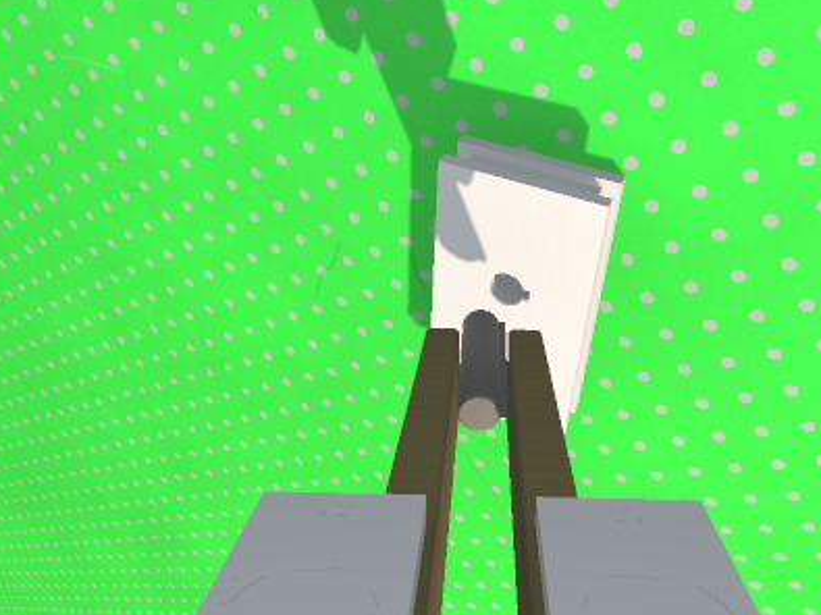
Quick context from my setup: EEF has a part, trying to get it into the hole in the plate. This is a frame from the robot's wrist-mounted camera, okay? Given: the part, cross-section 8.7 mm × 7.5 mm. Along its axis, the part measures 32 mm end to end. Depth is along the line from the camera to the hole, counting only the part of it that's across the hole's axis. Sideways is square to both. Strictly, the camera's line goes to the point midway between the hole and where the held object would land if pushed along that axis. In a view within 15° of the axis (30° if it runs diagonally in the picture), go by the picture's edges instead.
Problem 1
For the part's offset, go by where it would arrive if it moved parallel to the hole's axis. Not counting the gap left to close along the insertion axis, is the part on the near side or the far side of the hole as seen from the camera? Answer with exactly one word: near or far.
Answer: far
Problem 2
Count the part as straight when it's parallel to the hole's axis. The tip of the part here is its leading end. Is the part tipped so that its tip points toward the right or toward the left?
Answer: Its tip points toward the left.
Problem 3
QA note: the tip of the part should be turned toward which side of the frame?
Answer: Right
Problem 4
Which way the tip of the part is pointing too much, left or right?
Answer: It points too much to the left.
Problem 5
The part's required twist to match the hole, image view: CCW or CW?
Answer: CW
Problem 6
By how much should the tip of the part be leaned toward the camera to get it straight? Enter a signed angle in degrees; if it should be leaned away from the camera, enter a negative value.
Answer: 20°
